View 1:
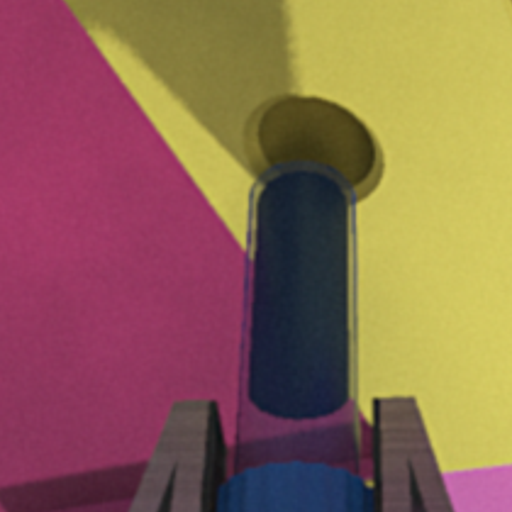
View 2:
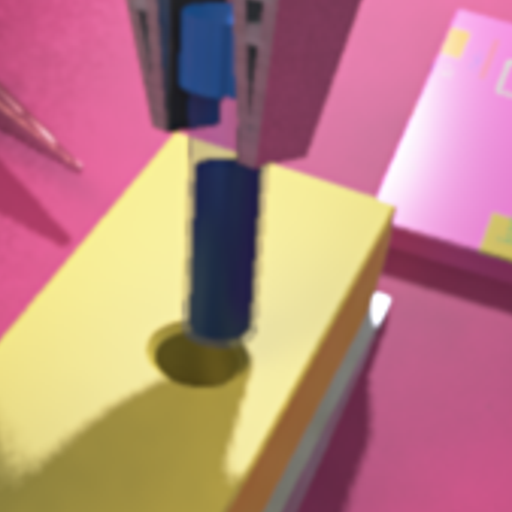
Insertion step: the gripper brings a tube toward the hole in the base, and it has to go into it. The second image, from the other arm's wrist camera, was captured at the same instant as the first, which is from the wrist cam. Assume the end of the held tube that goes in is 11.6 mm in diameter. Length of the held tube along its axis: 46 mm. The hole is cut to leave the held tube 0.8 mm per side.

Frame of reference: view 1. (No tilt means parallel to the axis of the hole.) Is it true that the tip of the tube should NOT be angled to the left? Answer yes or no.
yes

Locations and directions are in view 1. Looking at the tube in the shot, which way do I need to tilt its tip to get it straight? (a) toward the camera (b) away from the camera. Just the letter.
b

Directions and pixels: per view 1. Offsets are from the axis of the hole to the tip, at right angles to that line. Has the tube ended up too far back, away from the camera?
Yes

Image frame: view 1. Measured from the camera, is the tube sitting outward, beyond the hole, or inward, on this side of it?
Outward
